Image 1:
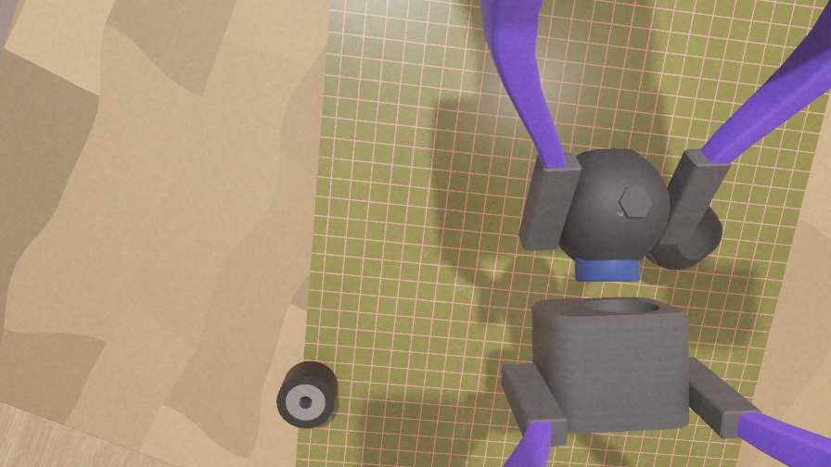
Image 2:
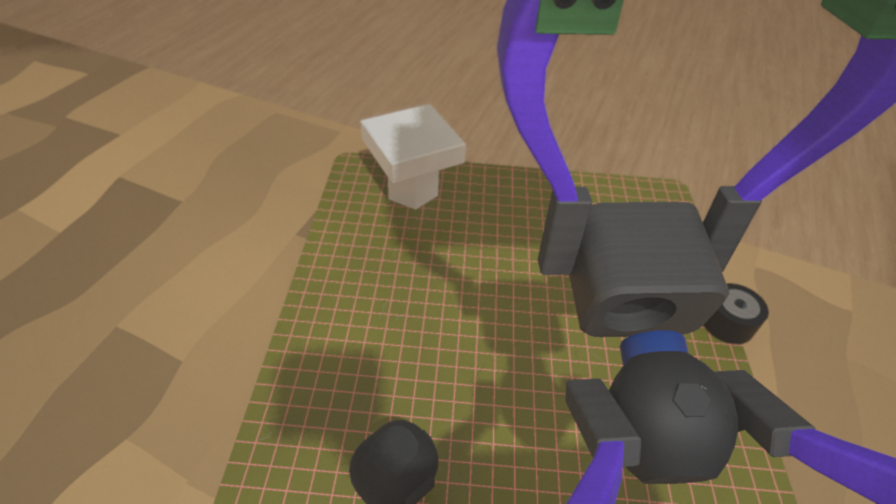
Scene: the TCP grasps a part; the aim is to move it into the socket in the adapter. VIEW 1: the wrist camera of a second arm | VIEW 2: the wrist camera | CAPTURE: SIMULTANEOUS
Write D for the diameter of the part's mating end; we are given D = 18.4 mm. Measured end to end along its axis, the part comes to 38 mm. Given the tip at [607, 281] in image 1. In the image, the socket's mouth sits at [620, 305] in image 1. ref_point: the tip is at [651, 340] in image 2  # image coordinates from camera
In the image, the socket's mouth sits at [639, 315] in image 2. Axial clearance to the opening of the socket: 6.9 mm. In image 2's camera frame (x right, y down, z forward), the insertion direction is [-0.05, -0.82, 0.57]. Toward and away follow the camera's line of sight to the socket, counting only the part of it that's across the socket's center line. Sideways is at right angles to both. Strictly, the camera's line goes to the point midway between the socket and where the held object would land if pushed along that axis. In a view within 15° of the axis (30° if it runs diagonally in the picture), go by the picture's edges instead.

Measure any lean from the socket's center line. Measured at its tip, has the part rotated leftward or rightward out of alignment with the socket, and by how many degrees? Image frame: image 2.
Rightward, 4°
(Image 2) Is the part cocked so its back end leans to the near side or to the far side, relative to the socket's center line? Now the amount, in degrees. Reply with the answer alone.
Far side, 6 degrees
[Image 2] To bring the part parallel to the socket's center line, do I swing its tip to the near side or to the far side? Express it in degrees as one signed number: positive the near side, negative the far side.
-6
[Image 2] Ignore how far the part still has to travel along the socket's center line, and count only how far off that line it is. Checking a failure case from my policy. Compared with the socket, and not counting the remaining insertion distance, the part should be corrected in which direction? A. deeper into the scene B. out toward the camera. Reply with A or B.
B
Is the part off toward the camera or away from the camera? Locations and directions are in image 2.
away from the camera
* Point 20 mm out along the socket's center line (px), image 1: [620, 238]
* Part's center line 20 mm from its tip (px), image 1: [604, 215]
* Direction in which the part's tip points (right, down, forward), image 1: [0.01, 1.00, -0.08]
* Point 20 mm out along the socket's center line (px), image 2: [657, 379]
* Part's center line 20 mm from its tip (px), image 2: [665, 409]
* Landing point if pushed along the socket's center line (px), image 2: [645, 319]
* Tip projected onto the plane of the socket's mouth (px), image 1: [607, 304]
